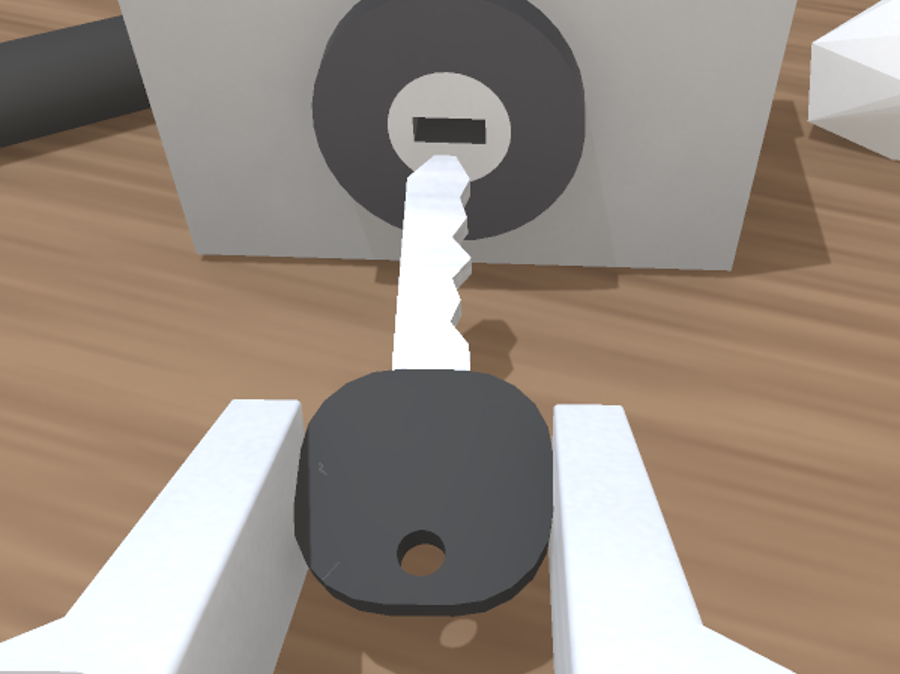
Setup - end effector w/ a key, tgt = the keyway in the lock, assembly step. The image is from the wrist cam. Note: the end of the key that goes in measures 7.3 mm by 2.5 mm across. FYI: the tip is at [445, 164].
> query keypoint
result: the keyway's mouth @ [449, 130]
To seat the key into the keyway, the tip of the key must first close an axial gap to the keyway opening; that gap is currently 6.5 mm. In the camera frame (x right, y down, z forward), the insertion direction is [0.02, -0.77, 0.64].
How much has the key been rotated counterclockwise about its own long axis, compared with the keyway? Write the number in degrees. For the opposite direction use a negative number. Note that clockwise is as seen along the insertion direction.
0

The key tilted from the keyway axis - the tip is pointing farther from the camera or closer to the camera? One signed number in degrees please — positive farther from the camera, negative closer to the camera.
-14

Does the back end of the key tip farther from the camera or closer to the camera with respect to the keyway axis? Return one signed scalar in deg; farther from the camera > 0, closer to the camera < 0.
+14

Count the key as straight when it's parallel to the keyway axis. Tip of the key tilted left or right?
Left

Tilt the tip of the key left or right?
Right
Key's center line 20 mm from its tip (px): [436, 327]
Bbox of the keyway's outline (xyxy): [412, 116, 485, 144]
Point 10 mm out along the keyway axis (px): [442, 184]
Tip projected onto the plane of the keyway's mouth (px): [450, 129]
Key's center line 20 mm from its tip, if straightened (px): [428, 291]
